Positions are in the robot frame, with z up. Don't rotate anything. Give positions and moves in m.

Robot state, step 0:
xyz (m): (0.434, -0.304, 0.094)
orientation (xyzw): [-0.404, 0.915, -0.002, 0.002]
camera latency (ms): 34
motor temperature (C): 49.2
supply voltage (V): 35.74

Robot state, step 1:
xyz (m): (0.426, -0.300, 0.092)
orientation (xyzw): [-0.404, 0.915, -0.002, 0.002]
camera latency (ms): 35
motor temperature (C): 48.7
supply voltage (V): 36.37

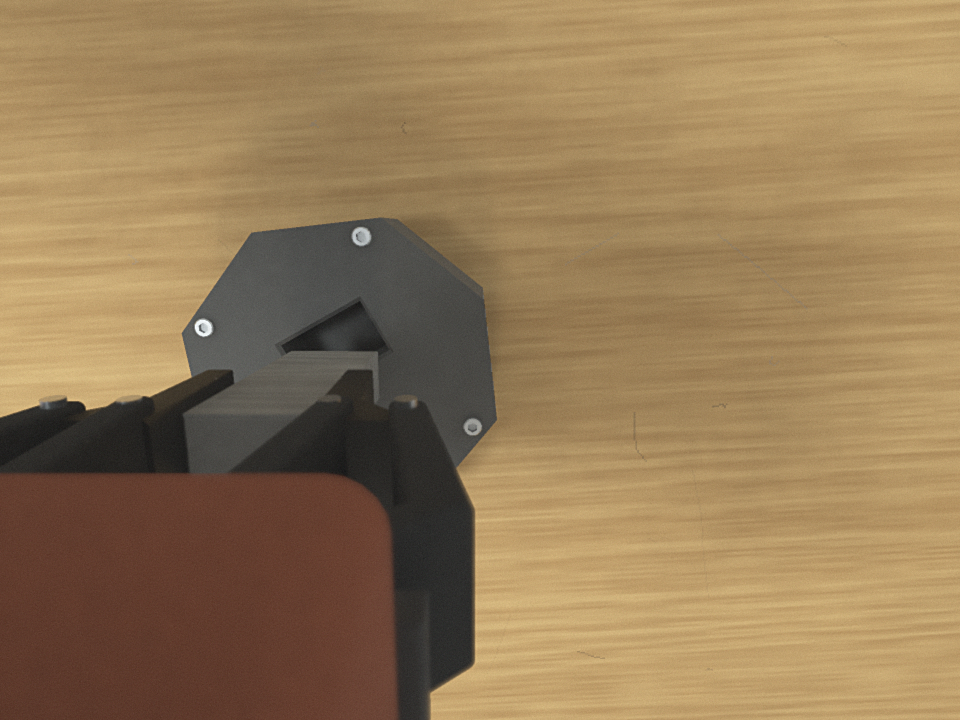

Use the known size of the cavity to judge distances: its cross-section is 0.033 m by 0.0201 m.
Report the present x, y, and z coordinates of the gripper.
(0.426, -0.300, 0.092)
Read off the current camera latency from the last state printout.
35 ms
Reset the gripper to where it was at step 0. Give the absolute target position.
(0.434, -0.304, 0.094)
